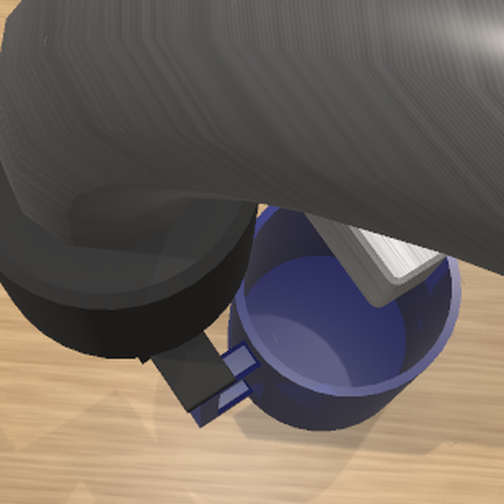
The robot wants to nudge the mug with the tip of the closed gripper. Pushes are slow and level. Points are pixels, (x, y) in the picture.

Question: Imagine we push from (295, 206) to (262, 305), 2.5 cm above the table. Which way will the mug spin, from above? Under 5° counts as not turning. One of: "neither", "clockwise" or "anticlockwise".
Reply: anticlockwise
